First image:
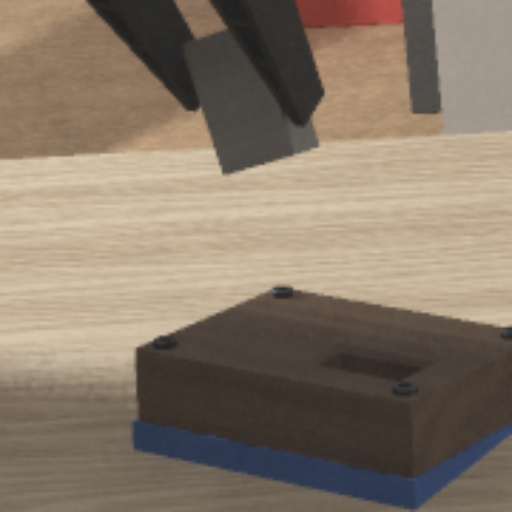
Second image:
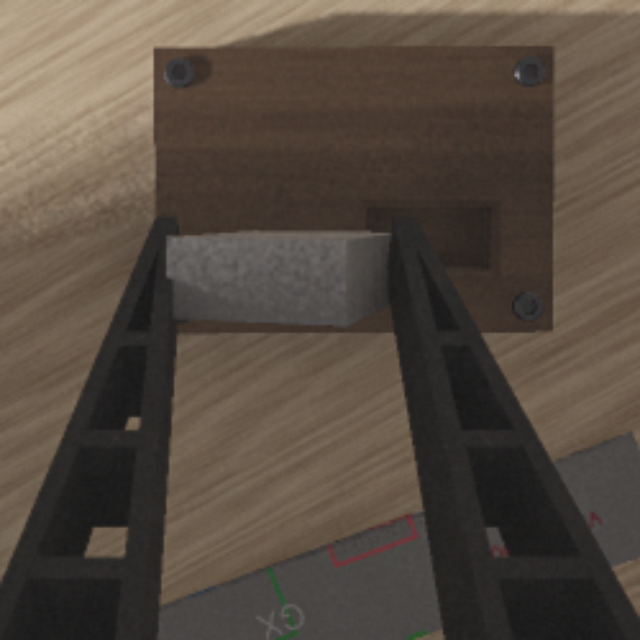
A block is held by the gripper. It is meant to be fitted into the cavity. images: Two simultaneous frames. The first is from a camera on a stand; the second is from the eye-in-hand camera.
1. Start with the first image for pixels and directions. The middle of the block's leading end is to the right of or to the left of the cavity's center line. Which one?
left
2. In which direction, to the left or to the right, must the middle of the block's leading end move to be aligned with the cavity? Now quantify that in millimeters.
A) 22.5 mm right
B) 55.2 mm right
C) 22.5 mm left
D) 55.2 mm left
A
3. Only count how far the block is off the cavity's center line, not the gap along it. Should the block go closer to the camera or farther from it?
Closer
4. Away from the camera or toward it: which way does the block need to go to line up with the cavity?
toward
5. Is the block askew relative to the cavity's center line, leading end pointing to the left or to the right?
right
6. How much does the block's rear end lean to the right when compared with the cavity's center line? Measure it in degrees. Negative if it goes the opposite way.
-16
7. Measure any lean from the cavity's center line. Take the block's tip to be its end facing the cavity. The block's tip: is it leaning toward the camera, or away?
toward
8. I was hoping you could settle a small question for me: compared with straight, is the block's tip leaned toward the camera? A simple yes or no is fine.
Yes
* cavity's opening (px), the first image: (369,362)
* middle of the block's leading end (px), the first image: (271,161)
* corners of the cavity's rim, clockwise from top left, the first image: (309,361), (340,346), (428,363), (398,378)
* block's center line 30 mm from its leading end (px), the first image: (234,46)
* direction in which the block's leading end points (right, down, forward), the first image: [0.29, 0.95, 0.07]
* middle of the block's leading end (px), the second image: (325,264)
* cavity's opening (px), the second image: (429,238)
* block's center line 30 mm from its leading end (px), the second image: (264,277)
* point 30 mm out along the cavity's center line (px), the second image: (463,246)
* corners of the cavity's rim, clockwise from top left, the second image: (366,207), (493,207), (492,270), (366,270)
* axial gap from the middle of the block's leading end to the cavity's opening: 49.1 mm
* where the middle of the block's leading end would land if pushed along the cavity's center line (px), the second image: (304,248)
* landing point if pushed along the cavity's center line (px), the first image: (278,347)
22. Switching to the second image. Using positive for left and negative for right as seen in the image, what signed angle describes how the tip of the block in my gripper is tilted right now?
-20°
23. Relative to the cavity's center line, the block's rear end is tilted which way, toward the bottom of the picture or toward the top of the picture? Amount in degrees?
0 degrees
